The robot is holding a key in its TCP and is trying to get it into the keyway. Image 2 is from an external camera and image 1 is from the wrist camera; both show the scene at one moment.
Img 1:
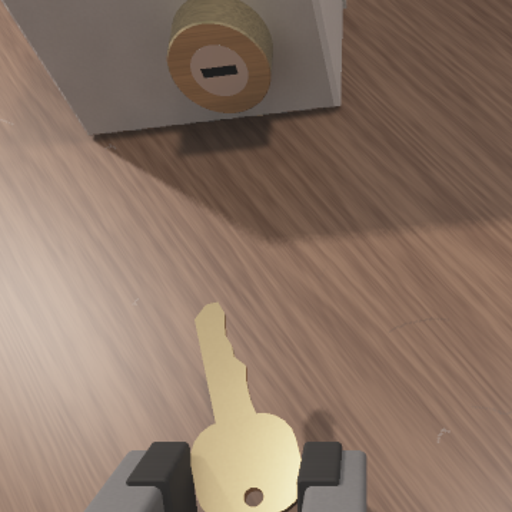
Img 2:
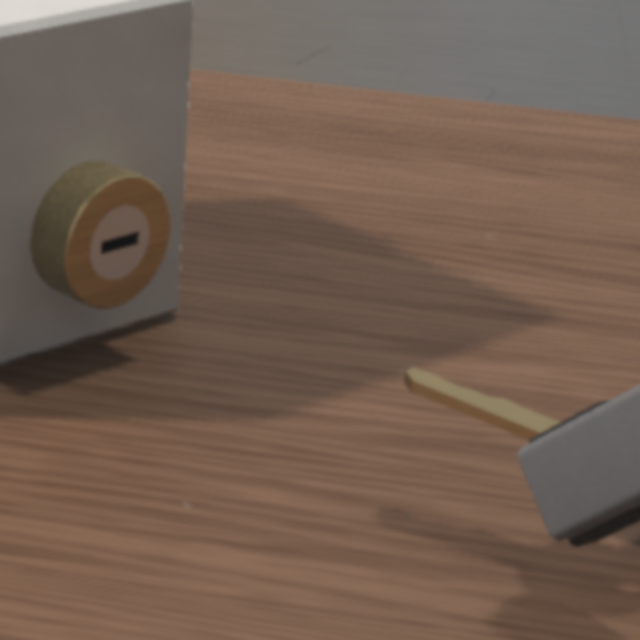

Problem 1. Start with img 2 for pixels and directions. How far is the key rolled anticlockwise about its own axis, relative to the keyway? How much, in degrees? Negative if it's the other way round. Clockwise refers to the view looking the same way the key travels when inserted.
-8
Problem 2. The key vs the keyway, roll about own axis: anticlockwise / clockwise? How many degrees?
Clockwise, 8 deg
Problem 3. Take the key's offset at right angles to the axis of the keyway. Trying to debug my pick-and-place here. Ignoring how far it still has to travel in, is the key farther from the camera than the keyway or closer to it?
Farther
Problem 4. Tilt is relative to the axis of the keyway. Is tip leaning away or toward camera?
toward
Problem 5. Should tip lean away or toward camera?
away
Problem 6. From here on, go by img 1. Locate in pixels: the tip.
(212, 305)
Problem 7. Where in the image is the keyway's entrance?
(219, 71)
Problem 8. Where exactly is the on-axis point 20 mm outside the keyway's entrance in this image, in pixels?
(212, 127)
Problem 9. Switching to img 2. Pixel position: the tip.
(408, 374)
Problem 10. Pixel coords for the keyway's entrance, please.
(119, 242)
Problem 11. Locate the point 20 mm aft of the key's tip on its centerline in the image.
(511, 416)
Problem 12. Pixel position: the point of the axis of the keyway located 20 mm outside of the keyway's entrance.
(191, 274)
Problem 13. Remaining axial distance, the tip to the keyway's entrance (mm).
71.1 mm
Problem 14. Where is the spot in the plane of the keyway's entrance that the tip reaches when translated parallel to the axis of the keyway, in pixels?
(134, 253)
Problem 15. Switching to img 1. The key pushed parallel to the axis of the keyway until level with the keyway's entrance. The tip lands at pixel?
(237, 79)
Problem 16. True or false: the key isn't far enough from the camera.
False
